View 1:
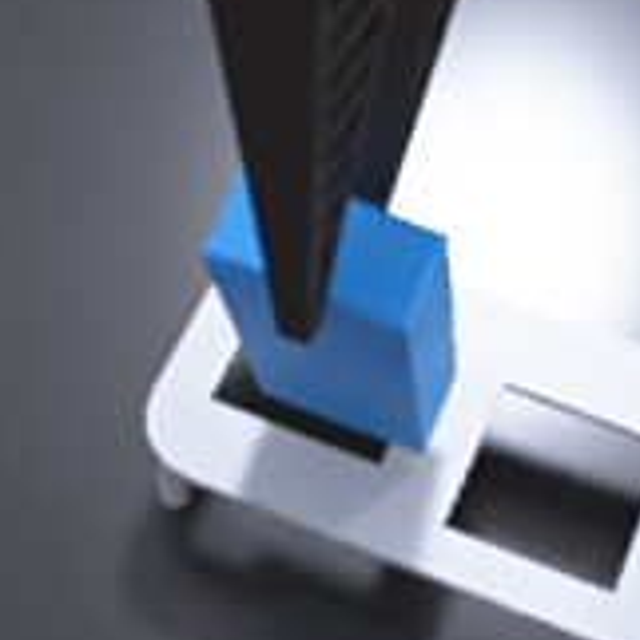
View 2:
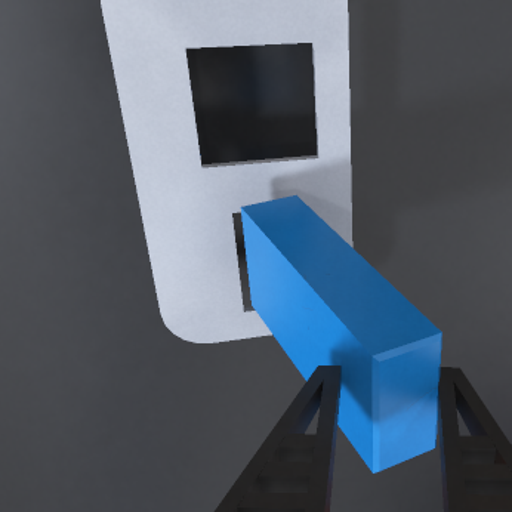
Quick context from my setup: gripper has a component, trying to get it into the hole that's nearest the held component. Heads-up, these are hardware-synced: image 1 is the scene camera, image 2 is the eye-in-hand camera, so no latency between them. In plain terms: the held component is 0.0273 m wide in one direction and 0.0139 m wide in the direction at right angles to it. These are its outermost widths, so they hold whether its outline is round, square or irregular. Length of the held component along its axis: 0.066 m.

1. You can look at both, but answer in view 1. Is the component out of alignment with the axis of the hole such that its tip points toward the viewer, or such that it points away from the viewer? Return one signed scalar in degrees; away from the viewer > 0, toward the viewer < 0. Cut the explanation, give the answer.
14
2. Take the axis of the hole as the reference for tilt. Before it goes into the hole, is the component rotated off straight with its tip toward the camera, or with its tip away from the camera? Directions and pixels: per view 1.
It's rotated with its tip away from the camera.
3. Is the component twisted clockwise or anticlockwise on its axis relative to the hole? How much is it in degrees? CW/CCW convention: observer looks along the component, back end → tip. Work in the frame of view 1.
0 degrees
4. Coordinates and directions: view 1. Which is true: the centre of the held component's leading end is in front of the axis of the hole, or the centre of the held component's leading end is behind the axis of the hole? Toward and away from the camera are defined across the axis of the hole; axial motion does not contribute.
In front
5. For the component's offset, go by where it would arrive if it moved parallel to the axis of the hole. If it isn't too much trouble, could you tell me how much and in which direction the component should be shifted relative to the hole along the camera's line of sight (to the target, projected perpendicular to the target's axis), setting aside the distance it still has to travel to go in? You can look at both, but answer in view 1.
3 mm away from the camera
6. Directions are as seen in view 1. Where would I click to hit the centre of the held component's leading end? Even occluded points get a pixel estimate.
(359, 384)
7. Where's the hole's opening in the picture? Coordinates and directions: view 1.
(314, 391)
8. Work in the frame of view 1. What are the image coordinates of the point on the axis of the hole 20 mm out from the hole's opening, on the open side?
(314, 327)
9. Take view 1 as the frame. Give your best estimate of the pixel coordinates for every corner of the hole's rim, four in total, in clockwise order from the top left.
(251, 319), (419, 383), (380, 466), (208, 399)
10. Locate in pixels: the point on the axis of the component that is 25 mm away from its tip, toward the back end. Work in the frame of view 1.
(348, 339)
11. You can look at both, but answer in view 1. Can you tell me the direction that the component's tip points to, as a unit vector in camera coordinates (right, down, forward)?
[0.09, 0.33, 0.94]
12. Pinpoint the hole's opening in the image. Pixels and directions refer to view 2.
(270, 261)
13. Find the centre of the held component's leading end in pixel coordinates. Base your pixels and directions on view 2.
(272, 249)
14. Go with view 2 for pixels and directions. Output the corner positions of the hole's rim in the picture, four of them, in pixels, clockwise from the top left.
(232, 213), (298, 206), (304, 304), (243, 312)
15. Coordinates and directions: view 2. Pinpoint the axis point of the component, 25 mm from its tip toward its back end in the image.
(313, 298)
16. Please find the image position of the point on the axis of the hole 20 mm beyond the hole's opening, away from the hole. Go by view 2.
(279, 302)
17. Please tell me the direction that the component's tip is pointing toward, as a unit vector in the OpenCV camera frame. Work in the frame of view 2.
[-0.50, -0.46, 0.73]
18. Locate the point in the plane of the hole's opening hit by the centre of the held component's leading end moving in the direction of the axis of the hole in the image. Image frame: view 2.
(268, 234)
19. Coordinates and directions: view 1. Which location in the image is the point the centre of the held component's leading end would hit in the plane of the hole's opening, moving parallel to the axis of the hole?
(358, 409)
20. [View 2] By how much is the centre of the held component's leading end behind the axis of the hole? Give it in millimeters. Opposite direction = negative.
-8
